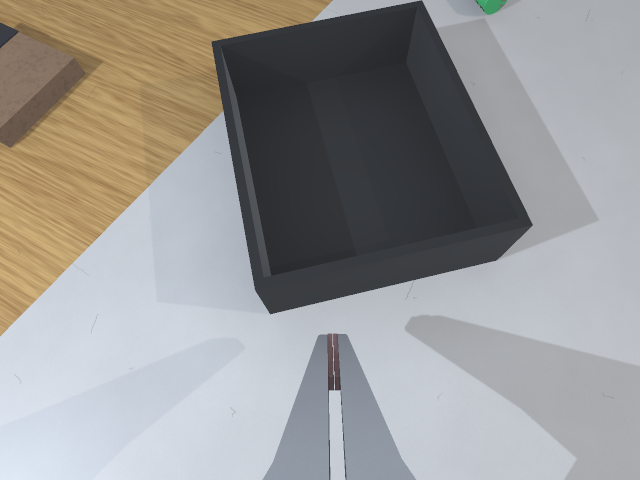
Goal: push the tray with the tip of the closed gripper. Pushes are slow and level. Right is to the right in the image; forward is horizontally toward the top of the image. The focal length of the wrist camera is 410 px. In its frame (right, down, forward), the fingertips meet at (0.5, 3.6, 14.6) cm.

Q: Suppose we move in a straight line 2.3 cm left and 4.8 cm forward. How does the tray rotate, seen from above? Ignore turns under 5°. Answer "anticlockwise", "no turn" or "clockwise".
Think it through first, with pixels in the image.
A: The push goes from (332, 339) to (274, 220).
In the image, it goes mostly up.
The center of mass is at (350, 155). Projected to the push's height, it's at (351, 128).
The push's line passes left of the center of mass.
Pushing up, left of the center of mass, turns it clockwise.
Answer: clockwise
